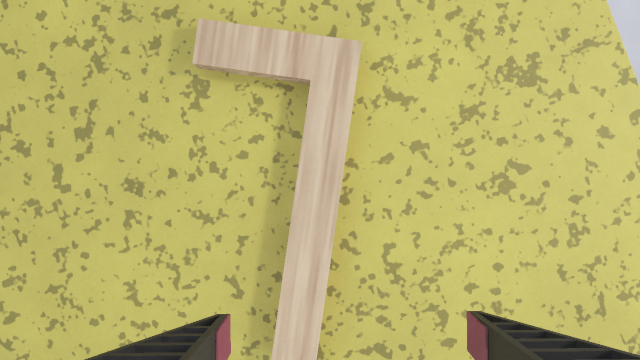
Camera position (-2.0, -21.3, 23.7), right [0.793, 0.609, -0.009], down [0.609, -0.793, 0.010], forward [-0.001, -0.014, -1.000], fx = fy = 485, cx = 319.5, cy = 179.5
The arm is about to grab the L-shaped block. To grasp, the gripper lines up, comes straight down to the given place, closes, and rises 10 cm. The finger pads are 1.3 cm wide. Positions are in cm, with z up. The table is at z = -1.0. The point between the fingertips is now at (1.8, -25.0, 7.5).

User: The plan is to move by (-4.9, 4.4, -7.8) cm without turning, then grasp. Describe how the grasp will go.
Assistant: It's held firmly, and lifts cleanly.

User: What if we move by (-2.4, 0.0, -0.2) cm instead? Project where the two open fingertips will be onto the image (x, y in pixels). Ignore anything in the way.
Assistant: (176, 288) and (408, 285)

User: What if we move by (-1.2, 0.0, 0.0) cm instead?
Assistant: (201, 310) and (437, 308)

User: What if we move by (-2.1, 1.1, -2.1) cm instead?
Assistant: (215, 257) and (424, 255)
